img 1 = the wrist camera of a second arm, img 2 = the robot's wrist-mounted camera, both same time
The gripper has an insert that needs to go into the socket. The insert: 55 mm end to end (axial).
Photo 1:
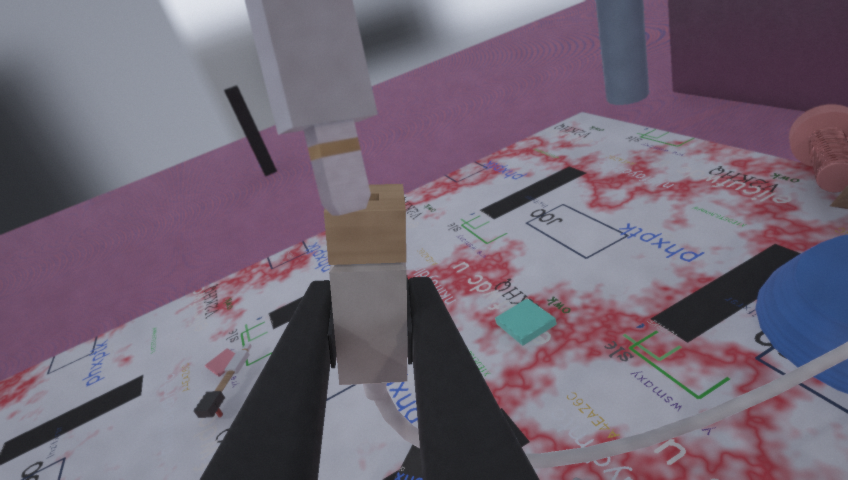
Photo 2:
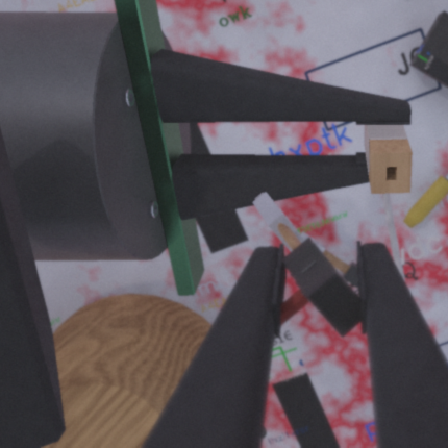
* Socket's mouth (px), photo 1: [365, 197]
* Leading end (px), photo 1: [349, 212]
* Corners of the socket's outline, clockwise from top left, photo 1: [353, 194], [378, 193], [378, 200], [352, 200]
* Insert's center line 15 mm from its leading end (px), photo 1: [308, 38]
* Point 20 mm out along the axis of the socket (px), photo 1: [359, 61]
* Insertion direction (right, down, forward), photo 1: [-0.01, 0.89, 0.45]
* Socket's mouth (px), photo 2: [391, 173]
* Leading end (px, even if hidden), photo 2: [262, 199]
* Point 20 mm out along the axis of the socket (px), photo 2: [400, 213]
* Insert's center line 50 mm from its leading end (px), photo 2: [329, 292]
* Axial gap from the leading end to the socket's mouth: 1.2 cm
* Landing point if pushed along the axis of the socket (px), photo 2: [267, 176]
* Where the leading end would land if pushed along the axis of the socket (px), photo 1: [356, 323]

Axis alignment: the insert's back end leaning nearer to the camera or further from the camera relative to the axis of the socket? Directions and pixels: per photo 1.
Further

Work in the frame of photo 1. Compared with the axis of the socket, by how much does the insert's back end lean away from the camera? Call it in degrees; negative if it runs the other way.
+19.7

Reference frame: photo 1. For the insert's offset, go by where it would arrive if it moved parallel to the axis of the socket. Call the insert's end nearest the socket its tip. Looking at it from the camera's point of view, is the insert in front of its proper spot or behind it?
front

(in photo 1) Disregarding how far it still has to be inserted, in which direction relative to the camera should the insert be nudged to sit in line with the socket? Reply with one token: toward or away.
away

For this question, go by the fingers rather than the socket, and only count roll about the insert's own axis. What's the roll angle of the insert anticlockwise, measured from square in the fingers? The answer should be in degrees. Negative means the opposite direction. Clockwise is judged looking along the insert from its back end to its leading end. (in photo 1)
+33.6

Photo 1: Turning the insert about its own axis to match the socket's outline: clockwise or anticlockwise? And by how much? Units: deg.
Clockwise, 31.7 degrees

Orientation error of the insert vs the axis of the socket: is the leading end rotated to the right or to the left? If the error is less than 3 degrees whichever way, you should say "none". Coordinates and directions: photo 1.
Right

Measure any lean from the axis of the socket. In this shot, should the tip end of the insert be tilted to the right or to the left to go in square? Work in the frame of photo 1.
It should be tilted to the left.

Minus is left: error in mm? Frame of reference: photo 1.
-2 mm

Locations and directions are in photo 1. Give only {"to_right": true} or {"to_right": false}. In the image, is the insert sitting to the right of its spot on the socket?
{"to_right": false}

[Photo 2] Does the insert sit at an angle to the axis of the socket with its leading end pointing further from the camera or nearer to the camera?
Further

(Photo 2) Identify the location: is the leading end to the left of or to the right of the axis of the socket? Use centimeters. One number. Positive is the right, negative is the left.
-3.2
